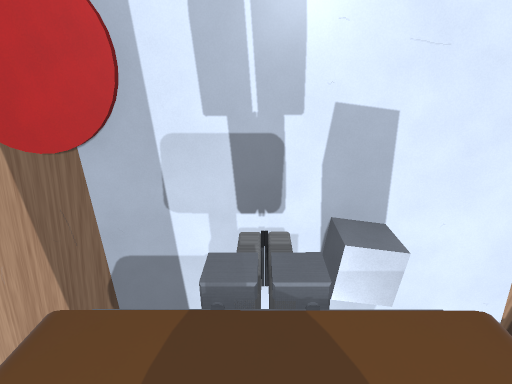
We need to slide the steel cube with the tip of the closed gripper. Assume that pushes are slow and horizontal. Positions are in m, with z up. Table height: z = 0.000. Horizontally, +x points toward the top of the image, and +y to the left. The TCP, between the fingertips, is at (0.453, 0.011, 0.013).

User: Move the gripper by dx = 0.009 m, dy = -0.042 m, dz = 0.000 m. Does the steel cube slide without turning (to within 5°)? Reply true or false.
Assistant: false

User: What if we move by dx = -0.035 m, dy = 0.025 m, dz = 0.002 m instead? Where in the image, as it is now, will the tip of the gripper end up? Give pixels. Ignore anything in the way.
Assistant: (221, 301)
